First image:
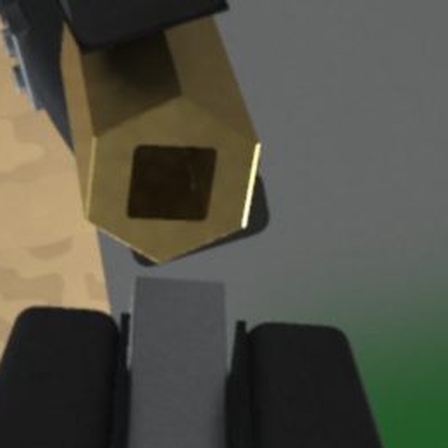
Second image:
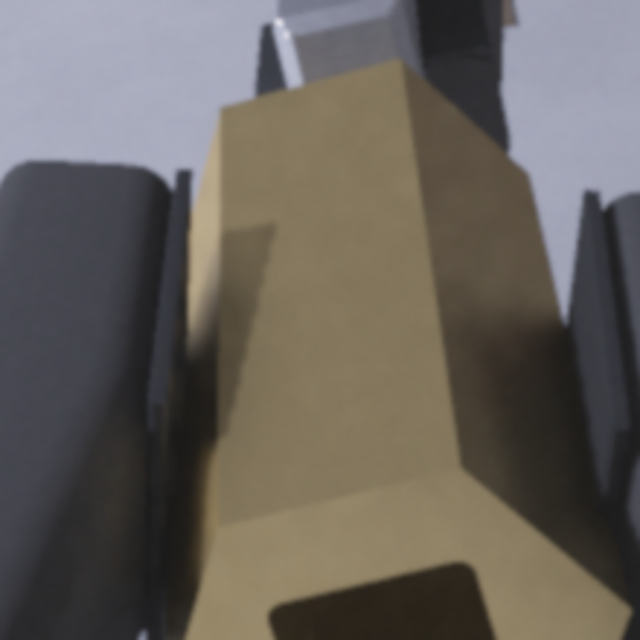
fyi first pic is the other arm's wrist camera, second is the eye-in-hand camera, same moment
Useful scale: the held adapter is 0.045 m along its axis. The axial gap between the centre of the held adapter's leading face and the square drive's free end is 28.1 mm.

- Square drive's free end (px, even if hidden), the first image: [176, 312]
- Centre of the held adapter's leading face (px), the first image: [171, 183]
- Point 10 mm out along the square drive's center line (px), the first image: [177, 262]
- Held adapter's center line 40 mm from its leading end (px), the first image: [135, 43]
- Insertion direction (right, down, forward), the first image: [-0.06, 0.60, -0.80]
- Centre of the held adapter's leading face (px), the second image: [352, 217]
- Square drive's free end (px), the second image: [350, 72]
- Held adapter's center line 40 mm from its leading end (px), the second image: [388, 603]
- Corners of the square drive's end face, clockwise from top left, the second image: [284, 33], [392, 8], [415, 111], [309, 134]
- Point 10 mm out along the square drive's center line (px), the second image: [351, 114]
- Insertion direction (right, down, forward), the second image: [0.05, -0.36, 0.93]
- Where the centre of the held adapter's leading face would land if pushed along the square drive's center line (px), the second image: [350, 84]
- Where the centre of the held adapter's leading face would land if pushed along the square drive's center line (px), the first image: [167, 313]
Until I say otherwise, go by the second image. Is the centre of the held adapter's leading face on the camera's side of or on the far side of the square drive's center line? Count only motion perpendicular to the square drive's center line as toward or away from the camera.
Far side
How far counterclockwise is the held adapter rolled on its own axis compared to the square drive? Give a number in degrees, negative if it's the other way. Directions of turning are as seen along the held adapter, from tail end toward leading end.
+3
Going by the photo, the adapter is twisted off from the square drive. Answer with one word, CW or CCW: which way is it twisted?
CCW
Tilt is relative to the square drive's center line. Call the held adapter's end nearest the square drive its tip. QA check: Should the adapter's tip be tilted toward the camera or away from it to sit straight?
The tip should be tilted 8° away from the camera.
